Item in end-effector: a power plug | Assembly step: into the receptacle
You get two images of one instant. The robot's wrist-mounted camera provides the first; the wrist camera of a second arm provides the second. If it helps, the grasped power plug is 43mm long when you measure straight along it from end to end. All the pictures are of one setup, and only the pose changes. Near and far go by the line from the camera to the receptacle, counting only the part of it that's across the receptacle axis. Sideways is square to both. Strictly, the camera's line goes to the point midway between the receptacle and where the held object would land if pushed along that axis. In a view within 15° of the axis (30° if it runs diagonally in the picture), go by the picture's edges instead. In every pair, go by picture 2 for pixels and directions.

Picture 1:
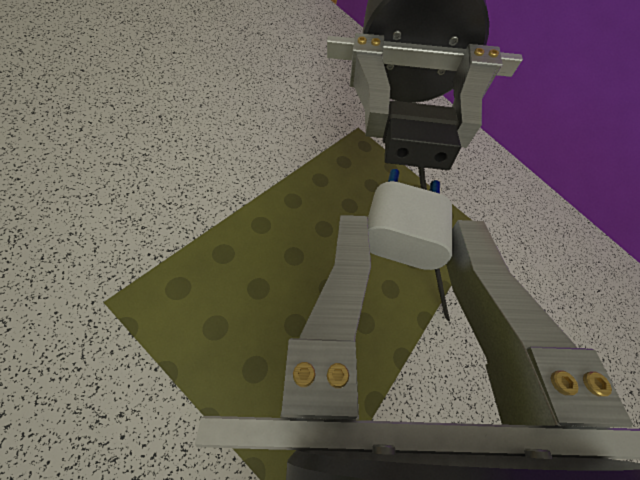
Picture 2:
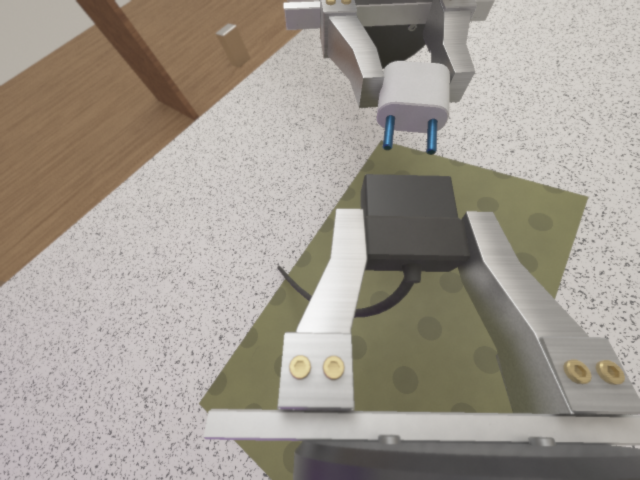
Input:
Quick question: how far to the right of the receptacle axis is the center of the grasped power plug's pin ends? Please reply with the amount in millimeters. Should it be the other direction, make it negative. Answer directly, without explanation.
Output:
4
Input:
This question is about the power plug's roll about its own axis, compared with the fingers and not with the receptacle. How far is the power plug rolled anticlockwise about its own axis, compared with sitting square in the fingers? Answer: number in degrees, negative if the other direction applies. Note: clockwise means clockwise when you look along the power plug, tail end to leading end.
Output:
-4
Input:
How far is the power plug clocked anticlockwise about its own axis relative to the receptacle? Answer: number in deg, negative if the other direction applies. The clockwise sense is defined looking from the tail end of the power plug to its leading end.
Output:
-4
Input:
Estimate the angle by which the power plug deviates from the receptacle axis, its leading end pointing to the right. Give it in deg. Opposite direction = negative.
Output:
-9
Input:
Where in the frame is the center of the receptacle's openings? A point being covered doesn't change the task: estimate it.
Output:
[403, 184]
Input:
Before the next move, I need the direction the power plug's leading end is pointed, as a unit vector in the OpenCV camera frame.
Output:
[-0.16, 0.93, -0.34]
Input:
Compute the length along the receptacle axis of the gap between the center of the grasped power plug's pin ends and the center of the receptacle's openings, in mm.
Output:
18

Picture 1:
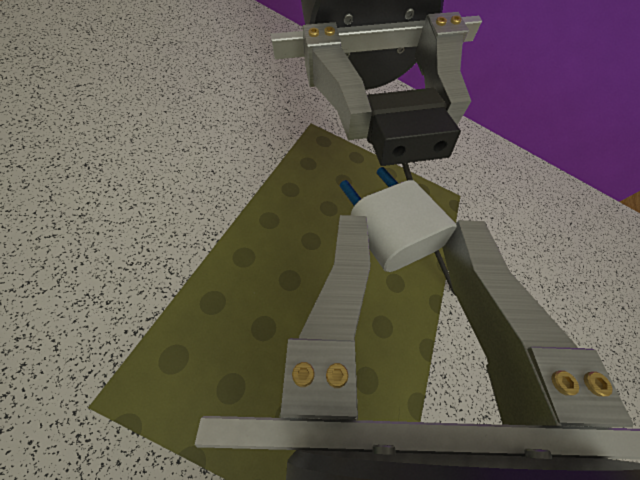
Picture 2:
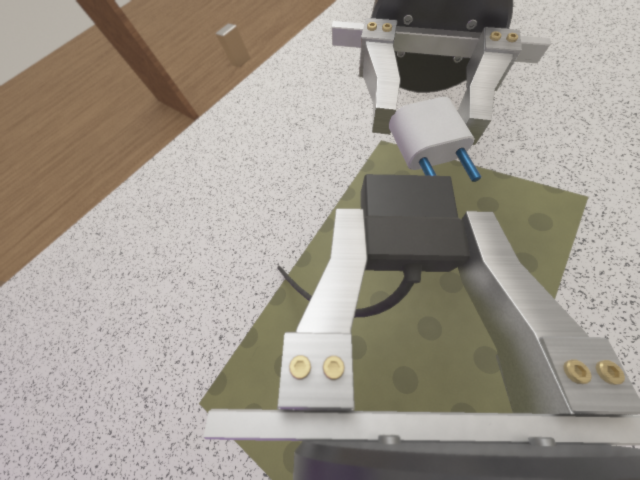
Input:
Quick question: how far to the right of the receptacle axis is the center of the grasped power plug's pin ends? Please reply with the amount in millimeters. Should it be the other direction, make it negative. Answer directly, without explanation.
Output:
22
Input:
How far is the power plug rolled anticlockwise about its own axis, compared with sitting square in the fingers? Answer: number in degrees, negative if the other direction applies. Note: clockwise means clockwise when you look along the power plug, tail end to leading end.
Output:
3
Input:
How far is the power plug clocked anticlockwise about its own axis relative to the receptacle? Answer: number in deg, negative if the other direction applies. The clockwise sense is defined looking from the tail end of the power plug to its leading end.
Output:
-1
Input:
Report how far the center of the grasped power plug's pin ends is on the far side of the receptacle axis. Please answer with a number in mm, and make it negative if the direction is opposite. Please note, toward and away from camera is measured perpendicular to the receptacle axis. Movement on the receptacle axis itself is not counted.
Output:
17
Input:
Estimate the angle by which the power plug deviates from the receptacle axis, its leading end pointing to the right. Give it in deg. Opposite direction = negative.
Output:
16
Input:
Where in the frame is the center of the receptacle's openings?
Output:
[403, 184]
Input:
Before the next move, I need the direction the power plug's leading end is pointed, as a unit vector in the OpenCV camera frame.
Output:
[0.28, 0.89, -0.36]
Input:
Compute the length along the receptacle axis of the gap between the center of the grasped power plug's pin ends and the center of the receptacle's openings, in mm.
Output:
5
